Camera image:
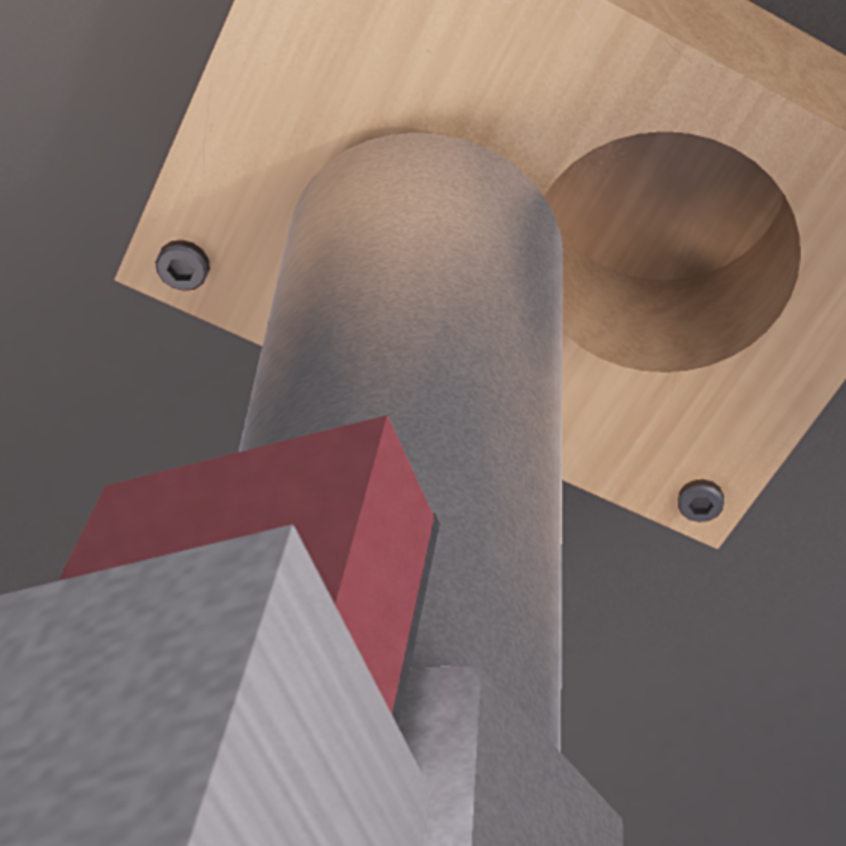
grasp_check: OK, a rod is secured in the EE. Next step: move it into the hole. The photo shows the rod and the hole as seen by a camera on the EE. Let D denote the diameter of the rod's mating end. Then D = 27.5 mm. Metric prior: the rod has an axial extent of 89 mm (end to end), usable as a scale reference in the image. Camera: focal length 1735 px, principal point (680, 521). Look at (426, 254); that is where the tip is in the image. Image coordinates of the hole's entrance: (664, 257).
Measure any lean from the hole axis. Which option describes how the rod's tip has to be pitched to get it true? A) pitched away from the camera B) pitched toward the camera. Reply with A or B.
A

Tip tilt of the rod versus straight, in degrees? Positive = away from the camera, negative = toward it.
-3°

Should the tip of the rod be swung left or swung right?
It should be swung right.

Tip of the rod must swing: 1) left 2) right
2
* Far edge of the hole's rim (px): (648, 371)
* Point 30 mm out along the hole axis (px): (666, 423)
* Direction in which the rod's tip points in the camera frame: [-0.05, -0.66, 0.75]
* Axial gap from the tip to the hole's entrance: 2 mm
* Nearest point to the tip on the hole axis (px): (664, 268)
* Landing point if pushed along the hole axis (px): (429, 244)
